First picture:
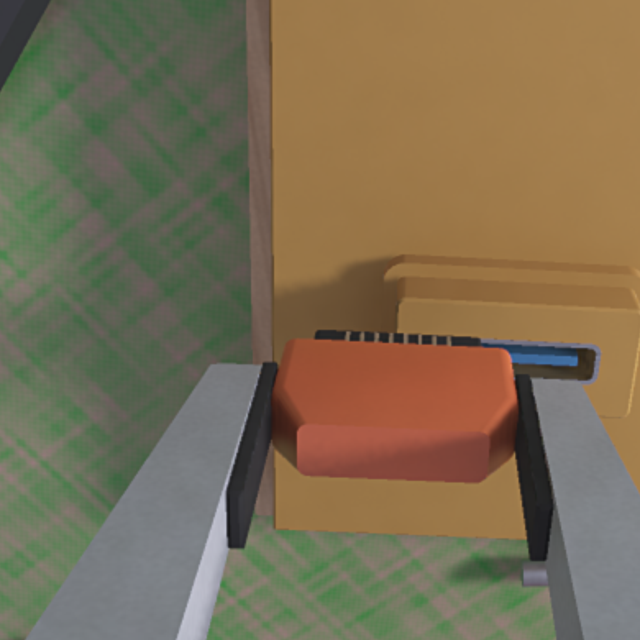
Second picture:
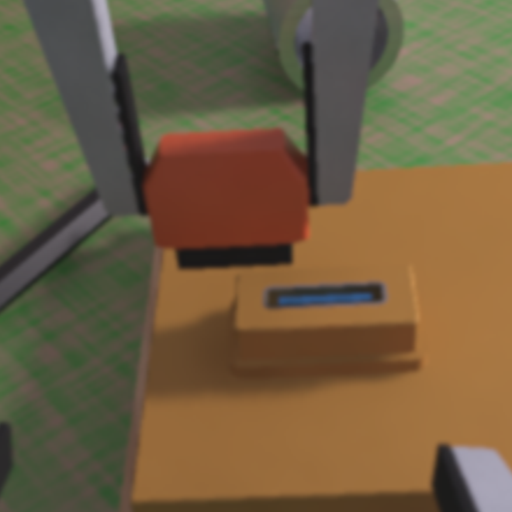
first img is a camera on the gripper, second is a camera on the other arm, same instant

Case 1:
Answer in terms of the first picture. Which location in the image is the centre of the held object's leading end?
(397, 348)
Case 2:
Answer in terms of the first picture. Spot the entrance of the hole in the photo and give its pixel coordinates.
(516, 361)
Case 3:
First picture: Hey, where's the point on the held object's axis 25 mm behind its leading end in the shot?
(393, 451)
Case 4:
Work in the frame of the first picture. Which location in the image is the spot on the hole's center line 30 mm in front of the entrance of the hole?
(536, 482)
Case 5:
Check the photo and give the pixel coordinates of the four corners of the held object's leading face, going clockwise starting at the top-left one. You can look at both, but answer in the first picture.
(315, 328), (481, 336), (478, 368), (314, 360)
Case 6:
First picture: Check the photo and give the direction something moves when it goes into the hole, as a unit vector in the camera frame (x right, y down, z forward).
[-0.02, -0.45, 0.89]
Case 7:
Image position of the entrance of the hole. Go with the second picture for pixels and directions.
(324, 295)
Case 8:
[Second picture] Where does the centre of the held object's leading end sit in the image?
(235, 260)
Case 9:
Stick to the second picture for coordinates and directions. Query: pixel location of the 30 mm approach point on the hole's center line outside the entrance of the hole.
(320, 159)
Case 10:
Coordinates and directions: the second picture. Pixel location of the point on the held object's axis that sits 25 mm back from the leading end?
(222, 144)
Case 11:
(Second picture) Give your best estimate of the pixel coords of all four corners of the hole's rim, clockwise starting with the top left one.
(266, 289), (382, 283), (384, 301), (266, 307)
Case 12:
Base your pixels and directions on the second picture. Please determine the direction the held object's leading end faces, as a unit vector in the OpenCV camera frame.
[0.06, 0.67, 0.74]
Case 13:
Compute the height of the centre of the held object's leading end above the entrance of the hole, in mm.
6 mm
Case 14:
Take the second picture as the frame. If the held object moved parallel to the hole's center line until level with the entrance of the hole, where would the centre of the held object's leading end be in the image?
(238, 285)
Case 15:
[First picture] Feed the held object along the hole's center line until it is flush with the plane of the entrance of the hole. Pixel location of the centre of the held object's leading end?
(398, 328)
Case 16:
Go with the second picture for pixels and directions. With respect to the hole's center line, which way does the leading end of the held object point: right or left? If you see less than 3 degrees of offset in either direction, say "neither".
neither
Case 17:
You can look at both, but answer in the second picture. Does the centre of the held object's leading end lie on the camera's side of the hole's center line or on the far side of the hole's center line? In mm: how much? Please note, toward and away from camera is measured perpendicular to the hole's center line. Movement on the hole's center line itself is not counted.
far side, 5 mm
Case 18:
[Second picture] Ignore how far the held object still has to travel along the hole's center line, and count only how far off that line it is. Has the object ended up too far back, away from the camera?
Yes
